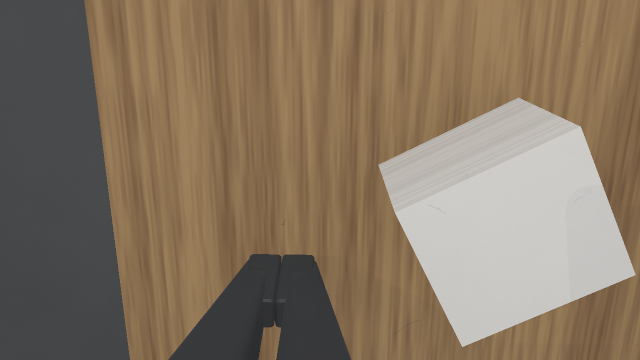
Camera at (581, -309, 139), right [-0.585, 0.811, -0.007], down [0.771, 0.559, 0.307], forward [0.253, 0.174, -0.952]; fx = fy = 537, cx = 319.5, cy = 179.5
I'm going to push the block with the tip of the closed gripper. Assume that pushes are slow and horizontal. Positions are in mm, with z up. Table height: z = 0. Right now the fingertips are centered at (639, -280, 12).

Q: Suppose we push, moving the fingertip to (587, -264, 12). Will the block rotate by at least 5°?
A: Yes
